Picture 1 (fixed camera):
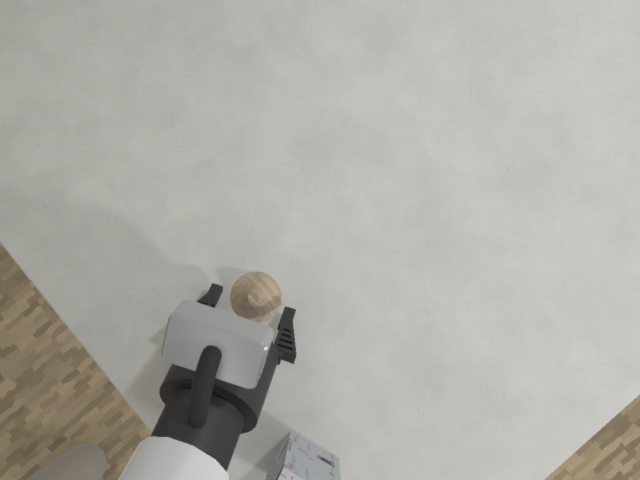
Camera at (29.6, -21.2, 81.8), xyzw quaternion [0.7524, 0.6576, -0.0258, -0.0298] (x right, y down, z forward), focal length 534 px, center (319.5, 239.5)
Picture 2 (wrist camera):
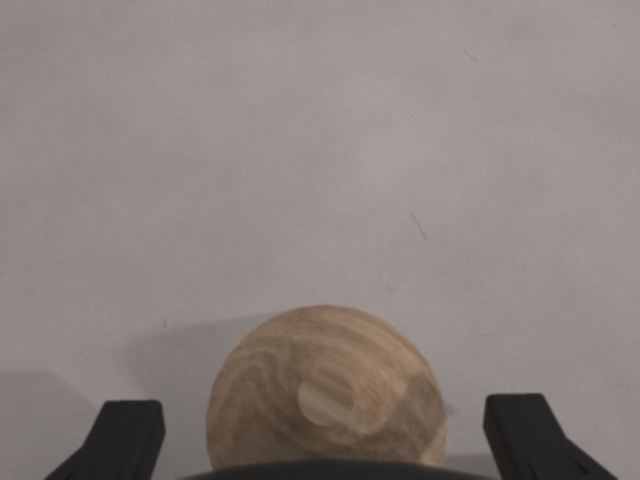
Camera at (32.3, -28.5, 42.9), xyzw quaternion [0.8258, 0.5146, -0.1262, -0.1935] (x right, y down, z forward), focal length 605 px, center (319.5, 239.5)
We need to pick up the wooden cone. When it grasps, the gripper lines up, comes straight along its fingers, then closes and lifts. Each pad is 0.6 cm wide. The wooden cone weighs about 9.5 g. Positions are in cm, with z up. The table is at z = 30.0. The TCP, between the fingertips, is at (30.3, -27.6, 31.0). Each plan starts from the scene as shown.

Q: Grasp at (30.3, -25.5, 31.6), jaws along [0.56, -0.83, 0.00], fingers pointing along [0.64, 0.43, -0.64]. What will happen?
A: It slips out as the fingers close.

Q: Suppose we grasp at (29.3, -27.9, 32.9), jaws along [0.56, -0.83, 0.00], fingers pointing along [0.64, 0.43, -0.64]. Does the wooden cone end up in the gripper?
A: No

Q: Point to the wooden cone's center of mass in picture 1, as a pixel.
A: (255, 297)

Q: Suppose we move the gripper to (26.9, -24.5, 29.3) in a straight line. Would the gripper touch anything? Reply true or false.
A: true
